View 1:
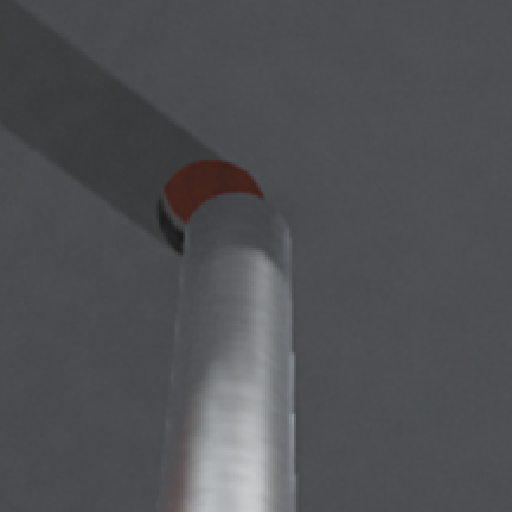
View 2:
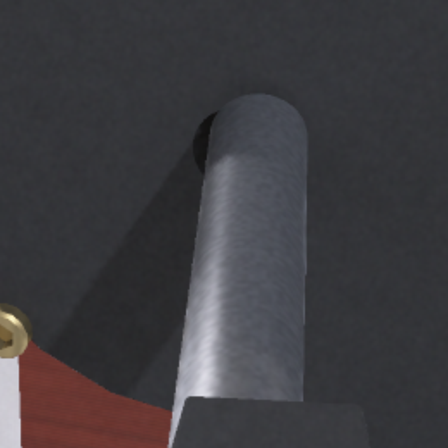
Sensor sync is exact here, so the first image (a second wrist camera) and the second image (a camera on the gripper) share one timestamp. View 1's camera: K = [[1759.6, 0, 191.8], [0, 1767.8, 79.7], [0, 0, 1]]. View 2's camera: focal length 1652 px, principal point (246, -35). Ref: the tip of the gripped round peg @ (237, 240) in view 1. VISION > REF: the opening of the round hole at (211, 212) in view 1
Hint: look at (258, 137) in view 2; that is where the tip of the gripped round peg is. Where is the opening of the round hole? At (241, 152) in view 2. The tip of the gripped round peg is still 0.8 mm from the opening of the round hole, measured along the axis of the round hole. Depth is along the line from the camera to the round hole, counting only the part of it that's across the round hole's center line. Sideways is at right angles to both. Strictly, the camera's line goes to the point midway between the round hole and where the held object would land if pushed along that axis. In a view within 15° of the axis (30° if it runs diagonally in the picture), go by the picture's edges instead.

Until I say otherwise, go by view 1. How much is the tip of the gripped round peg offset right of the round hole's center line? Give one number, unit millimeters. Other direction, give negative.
1.6
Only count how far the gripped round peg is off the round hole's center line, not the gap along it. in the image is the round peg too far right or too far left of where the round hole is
too far right
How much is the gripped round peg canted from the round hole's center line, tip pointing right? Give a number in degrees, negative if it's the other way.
0
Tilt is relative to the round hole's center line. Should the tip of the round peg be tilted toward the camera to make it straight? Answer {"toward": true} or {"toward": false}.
{"toward": false}
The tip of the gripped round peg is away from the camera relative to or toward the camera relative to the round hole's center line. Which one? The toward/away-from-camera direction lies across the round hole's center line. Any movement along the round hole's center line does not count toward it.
Away
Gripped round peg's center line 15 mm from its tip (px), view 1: (232, 369)
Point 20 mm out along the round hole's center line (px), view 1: (204, 317)
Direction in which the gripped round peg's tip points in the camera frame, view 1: [0.04, -0.38, 0.93]
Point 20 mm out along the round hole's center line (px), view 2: (157, 322)
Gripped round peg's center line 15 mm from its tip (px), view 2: (249, 260)
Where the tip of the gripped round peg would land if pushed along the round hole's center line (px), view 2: (261, 132)
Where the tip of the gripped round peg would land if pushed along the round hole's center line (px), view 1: (237, 236)
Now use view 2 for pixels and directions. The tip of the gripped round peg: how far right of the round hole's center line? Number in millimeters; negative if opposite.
0.6
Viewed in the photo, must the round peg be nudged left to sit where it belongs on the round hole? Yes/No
Yes
